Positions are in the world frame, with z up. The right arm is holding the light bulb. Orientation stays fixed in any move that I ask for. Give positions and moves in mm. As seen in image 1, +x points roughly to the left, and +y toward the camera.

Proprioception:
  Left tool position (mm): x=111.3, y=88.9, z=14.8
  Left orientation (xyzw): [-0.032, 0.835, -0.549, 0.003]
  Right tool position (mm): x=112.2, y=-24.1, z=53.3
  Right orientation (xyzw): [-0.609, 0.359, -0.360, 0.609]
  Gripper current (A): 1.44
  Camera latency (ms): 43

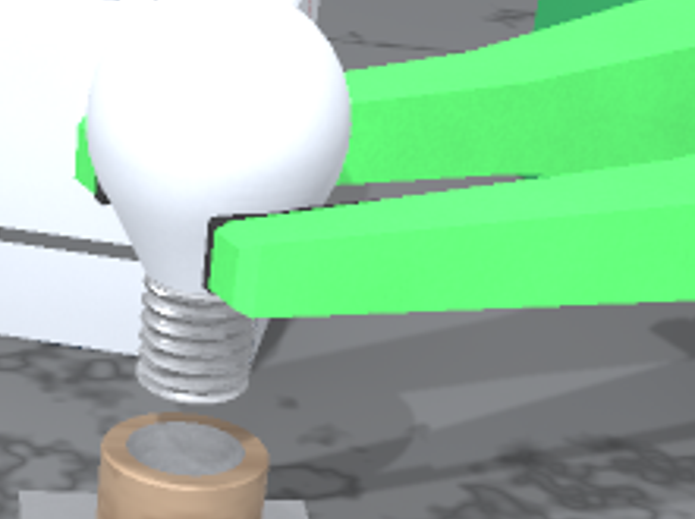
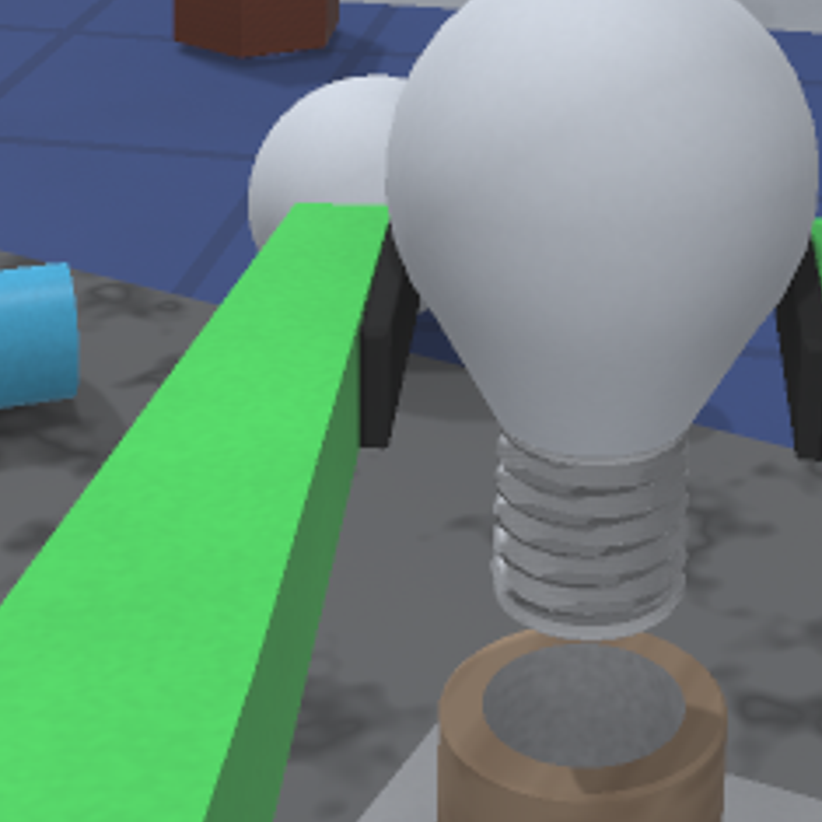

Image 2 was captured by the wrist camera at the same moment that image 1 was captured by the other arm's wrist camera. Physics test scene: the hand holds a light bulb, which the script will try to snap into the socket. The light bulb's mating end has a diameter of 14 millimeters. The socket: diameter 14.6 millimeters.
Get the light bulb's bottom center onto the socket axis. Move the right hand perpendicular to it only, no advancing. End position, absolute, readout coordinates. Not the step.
x=112.2, y=-24.1, z=53.3
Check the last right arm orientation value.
[-0.609, 0.359, -0.360, 0.609]
